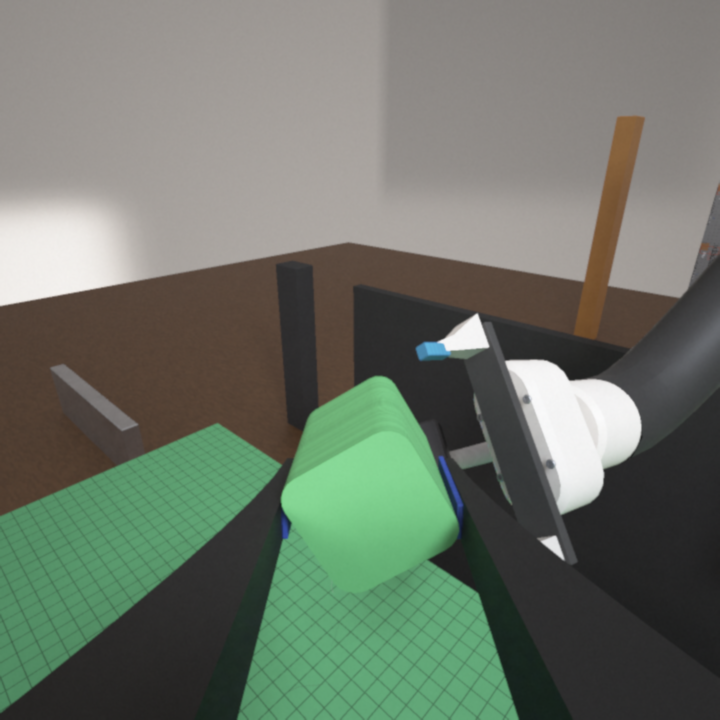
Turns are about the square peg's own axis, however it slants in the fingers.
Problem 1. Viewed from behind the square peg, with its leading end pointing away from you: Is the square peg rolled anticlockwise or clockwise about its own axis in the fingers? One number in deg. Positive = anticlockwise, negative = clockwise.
31
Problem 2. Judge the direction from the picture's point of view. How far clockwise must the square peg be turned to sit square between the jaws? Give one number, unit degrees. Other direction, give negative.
31
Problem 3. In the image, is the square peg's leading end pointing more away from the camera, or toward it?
Away
